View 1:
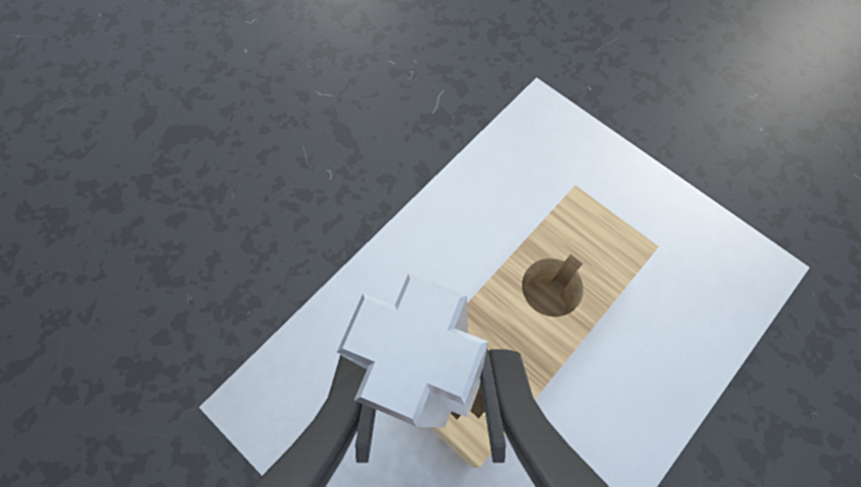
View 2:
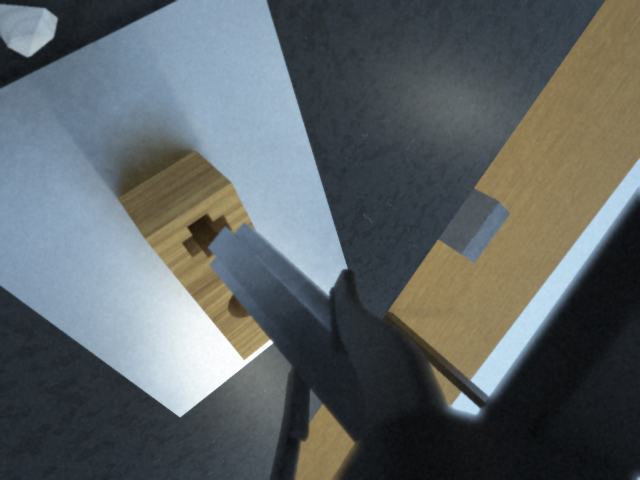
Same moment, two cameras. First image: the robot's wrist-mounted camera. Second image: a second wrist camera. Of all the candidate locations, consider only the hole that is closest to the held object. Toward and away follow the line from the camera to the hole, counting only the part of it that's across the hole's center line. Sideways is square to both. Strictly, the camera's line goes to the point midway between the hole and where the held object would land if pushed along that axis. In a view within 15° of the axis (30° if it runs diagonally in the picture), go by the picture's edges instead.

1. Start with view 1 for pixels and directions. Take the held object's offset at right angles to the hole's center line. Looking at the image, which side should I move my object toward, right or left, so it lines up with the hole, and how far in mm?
Right, 8.2 mm

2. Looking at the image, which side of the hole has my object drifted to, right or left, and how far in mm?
Left, 8.2 mm

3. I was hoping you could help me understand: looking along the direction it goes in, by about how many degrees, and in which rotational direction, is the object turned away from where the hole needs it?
20° counterclockwise

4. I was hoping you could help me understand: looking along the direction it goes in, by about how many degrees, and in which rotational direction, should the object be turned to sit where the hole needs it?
20° clockwise

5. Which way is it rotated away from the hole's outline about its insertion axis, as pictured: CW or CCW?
CCW

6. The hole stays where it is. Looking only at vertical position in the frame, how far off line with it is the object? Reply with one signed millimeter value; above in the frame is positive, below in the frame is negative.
-4.0 mm

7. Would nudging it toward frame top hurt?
No

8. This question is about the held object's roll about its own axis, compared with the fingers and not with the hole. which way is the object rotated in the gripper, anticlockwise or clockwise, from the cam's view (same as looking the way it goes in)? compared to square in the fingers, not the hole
clockwise

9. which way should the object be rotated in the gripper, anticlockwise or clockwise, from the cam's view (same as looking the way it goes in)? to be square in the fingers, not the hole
anticlockwise

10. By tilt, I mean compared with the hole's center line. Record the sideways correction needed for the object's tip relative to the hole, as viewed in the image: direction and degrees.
Left, 4°

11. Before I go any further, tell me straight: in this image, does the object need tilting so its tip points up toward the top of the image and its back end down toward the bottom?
No
